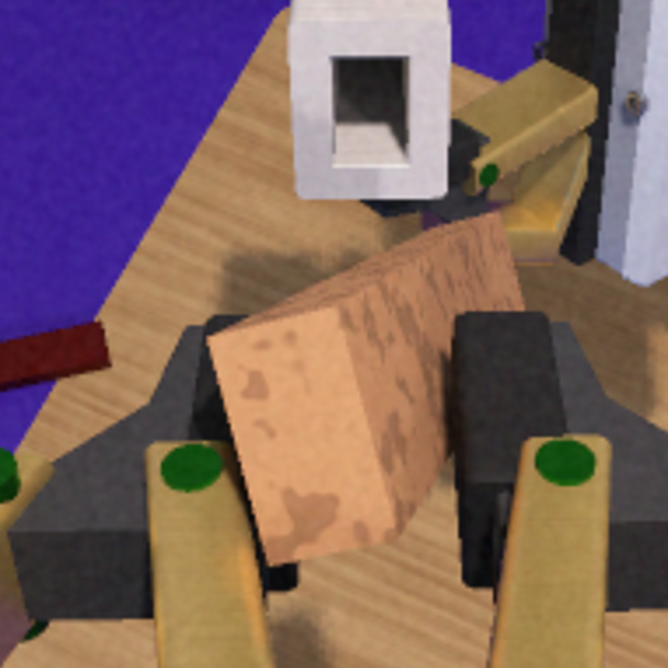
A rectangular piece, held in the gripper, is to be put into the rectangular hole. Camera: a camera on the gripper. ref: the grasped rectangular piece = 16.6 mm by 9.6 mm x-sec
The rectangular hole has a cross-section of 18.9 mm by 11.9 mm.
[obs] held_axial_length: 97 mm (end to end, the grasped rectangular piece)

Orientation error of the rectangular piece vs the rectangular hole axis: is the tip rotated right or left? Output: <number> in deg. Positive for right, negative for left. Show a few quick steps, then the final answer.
Tip at (481, 277)
50 mm back along its center line: (418, 334)
If it were straight, that would be at (513, 546)
The difference has a component of 82.6 px left
At about 9.56 px/mm, that's 82.6 / 9.56 = 8.6 mm
Its back end leans asin(8.6 / 50) = 10° that way, so its tip points right
Final answer: 10
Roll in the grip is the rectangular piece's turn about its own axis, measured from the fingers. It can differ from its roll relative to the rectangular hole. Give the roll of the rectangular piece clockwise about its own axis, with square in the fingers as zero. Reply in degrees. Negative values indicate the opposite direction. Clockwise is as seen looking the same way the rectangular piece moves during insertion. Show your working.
Across its tip, its midline runs from (466, 219) to (496, 336)
Square in the fingers, that would run from (481, 217) to (481, 337)
So it's rolled about 14° counterclockwise
Final answer: -14
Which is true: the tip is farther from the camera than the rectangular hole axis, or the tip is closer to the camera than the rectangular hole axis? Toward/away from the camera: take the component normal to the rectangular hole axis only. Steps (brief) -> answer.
Tip at (481, 277), rectangular hole at (370, 113)
Gap along the axis ≈ 37.2 mm
Pushed straight in, it lands at (465, 143)
Its miss has a component of 35.8 px farther from the camera
Scale that way ≈ 5.54 px/mm
Offset = 35.8 / 5.54 = 6.5 mm
Final answer: Farther
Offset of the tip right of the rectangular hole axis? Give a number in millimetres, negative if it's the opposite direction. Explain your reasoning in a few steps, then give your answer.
Tip at (481, 277), rectangular hole at (370, 113)
Gap along the axis ≈ 37.2 mm
Pushed straight in, it lands at (465, 143)
Its miss has a component of 92.3 px right
Scale that way ≈ 6.32 px/mm
Offset = 92.3 / 6.32 = 14.6 mm
Final answer: 14.6
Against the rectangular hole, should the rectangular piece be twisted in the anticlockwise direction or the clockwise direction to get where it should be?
clockwise
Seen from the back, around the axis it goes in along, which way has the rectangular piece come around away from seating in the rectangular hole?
Counterclockwise
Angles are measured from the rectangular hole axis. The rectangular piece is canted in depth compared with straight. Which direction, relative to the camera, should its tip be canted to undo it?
Toward the camera
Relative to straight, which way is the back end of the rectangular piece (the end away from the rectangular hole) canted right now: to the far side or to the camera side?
Camera side
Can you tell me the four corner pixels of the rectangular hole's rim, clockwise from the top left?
(331, 59), (408, 58), (408, 164), (334, 165)
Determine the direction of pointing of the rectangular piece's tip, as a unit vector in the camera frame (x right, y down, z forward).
[0.18, -0.10, 0.98]
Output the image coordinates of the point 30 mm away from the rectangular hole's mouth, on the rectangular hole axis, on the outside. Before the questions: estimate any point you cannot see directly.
(371, 216)
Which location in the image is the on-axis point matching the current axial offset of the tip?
(371, 245)
